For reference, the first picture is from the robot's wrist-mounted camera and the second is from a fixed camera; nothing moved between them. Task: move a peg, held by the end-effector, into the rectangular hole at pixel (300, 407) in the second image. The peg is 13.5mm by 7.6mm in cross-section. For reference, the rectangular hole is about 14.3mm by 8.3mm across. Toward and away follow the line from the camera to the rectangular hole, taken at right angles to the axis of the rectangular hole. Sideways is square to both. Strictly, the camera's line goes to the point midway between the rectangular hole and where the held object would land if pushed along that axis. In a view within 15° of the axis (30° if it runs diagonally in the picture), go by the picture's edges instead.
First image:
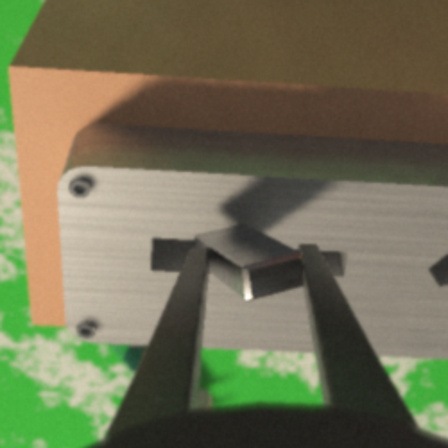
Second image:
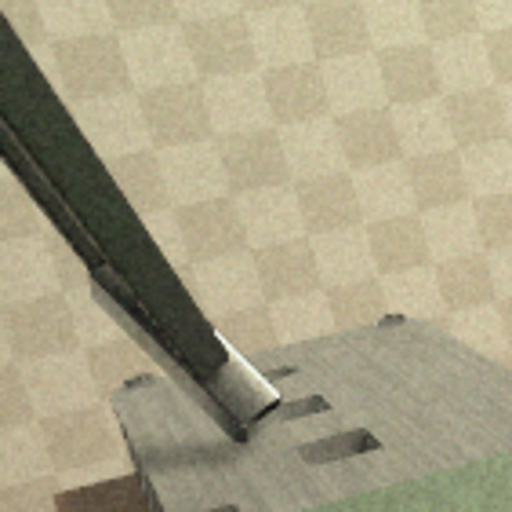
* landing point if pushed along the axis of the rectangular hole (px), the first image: [221, 232]
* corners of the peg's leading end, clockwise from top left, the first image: [196, 236], [242, 225], [245, 249], [199, 260]
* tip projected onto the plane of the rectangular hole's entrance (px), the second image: [271, 450]
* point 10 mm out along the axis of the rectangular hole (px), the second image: [283, 350]
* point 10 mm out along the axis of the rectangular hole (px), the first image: [322, 290]
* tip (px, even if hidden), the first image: [221, 243]
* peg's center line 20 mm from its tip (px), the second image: [165, 325]
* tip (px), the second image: [263, 423]

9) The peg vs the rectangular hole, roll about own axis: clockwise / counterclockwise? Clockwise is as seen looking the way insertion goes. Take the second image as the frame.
counterclockwise

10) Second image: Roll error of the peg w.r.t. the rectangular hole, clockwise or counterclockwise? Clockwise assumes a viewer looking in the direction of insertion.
counterclockwise

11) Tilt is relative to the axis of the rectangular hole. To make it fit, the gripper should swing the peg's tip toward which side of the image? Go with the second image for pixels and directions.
Left
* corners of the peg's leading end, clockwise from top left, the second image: [248, 428], [282, 403], [277, 419], [244, 444]
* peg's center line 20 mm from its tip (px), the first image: [254, 263]

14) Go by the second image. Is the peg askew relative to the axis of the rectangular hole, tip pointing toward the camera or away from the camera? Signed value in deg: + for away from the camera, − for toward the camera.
-19.5

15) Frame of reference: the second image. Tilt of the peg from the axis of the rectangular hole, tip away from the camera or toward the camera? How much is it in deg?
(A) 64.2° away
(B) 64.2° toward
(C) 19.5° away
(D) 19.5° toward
D
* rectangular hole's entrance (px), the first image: [318, 263]
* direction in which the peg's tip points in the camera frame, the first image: [-0.37, -0.13, 0.92]

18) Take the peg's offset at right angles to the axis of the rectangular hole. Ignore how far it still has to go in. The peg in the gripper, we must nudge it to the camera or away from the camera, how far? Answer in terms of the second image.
Away from the camera, 25 mm.

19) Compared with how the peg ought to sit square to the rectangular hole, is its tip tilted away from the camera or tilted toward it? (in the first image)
Away from the camera

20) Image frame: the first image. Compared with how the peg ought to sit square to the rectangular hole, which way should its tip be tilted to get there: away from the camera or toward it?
Toward it

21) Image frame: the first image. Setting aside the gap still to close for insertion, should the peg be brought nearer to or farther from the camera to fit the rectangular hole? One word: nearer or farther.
farther
